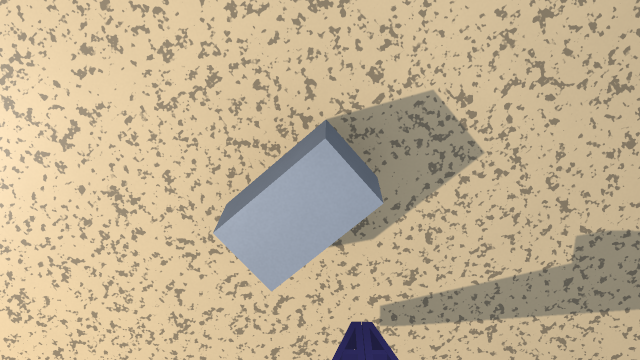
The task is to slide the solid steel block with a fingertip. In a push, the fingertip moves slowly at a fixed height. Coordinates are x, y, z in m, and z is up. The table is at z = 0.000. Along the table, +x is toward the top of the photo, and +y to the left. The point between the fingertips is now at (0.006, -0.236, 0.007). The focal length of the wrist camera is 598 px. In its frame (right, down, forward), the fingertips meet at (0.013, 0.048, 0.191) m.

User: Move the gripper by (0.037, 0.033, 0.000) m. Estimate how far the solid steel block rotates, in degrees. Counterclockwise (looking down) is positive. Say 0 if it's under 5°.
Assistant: -42

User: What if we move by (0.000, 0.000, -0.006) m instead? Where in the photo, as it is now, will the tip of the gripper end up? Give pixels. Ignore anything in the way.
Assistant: (360, 321)
